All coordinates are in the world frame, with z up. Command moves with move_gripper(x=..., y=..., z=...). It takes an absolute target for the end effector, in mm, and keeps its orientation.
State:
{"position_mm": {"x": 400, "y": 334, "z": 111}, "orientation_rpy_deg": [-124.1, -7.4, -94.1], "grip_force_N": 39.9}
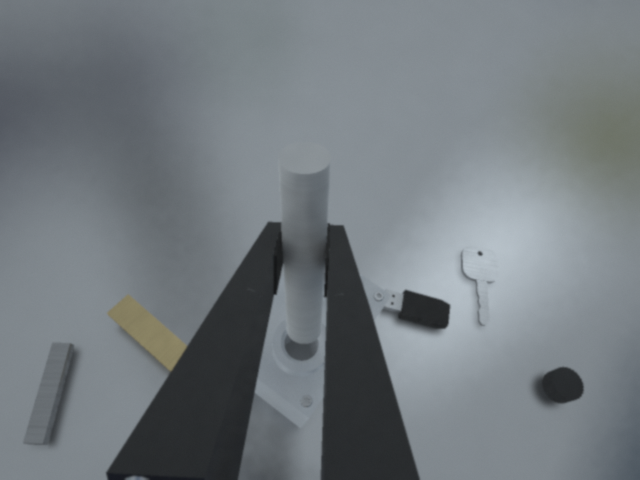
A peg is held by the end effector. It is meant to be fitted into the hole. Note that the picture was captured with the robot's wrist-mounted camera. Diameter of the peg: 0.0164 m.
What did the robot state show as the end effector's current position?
{"x": 400, "y": 334, "z": 111}
